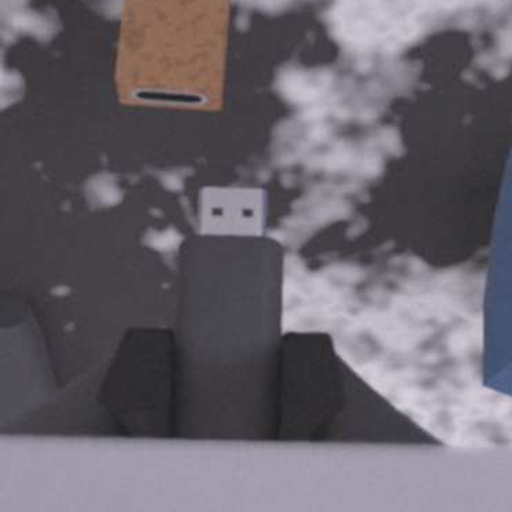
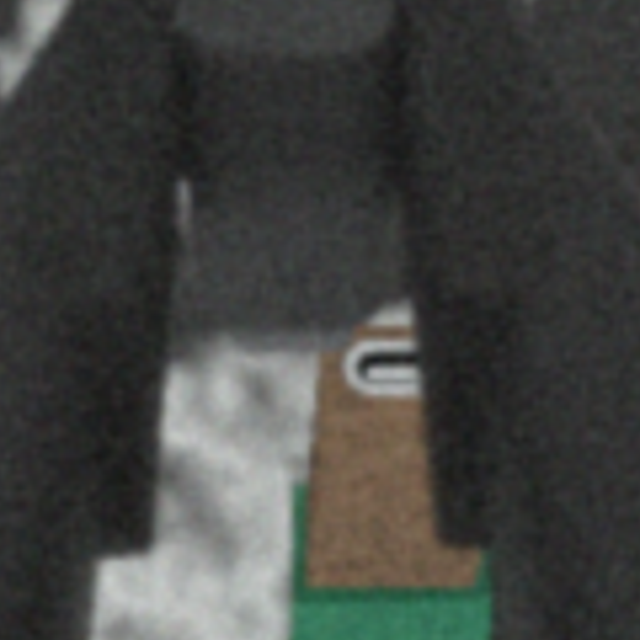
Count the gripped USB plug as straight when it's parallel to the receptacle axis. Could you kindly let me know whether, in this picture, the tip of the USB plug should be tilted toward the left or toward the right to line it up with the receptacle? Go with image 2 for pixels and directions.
The tip should be tilted toward the left.
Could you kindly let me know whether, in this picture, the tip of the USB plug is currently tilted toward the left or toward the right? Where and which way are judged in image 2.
The tip is tilted toward the right.
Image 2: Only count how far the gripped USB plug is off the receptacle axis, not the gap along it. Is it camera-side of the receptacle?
Yes.
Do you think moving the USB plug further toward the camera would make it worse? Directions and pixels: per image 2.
Yes
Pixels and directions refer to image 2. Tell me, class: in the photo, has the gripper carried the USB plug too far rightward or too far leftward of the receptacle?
It has carried it too far leftward.
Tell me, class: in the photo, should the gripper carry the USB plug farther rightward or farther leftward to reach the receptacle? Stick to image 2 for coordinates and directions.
It should carry it farther rightward.
